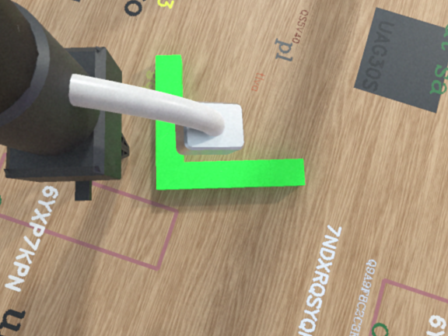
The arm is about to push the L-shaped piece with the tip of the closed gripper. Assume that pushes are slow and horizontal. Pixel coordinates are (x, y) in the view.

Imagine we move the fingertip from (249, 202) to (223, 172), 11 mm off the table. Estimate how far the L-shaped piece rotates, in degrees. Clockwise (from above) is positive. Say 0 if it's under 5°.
0
